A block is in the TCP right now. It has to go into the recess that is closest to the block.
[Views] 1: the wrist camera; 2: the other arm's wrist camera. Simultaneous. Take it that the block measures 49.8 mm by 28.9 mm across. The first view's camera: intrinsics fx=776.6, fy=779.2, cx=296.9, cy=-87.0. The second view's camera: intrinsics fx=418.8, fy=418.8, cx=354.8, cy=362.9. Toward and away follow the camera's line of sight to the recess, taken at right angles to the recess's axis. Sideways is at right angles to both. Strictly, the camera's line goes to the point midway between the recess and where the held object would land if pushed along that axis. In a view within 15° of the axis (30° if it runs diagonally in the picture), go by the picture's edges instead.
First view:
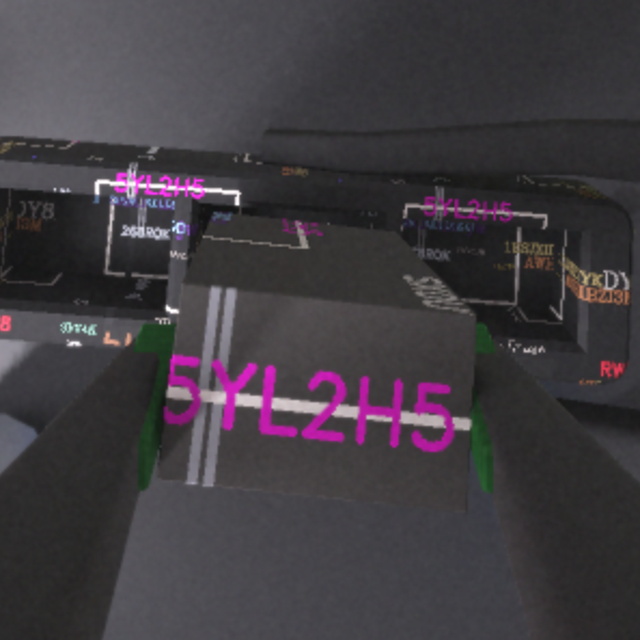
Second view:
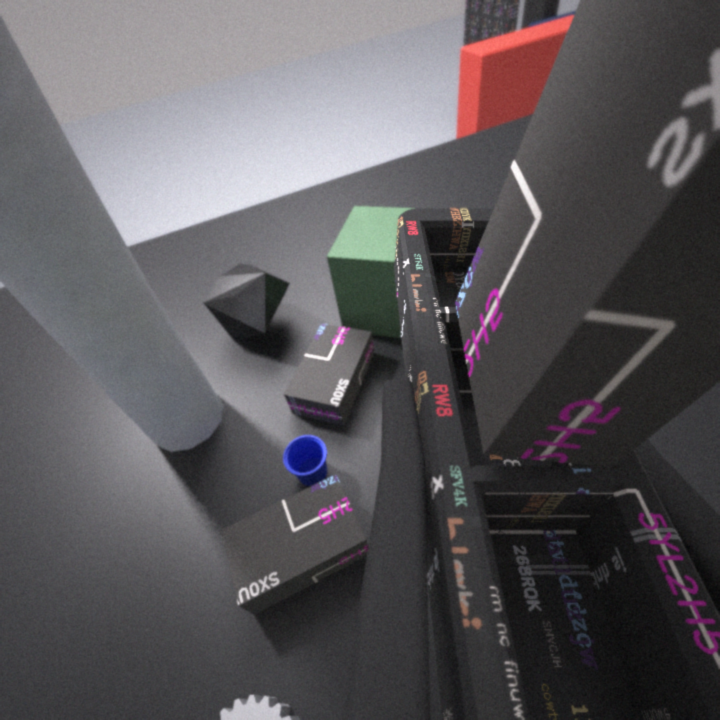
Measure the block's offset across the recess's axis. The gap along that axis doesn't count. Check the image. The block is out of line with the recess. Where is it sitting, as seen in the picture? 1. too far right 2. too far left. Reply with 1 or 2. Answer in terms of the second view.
1

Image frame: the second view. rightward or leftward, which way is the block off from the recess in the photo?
rightward

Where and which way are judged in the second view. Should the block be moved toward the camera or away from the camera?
away from the camera

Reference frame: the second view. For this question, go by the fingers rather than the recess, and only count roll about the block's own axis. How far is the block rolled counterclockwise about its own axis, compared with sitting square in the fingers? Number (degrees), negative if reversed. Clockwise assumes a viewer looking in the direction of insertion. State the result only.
-6.5

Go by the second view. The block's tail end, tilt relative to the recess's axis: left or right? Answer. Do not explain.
right
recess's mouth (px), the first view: x=285, y=266
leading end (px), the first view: x=298, y=278
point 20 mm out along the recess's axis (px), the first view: x=284, y=295
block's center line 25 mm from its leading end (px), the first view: x=303, y=302
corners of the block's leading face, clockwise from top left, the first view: x=214, y=211, x=394, y=231, x=386, y=347, x=199, y=327
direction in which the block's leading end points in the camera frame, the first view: [-0.04, 0.23, 0.97]
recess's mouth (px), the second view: x=513, y=378
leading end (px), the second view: x=521, y=373
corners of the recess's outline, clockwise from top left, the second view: x=445, y=317, x=540, y=317, x=604, y=461, x=477, y=461
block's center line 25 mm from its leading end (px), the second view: x=572, y=298
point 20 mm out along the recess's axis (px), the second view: x=536, y=323
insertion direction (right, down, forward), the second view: [0.00, 0.67, 0.74]
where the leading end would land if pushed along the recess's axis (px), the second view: x=514, y=389
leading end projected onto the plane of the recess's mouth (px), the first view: x=298, y=270

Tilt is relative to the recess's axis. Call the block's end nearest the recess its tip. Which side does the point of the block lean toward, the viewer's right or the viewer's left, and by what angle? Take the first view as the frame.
The viewer's left, 1.8°
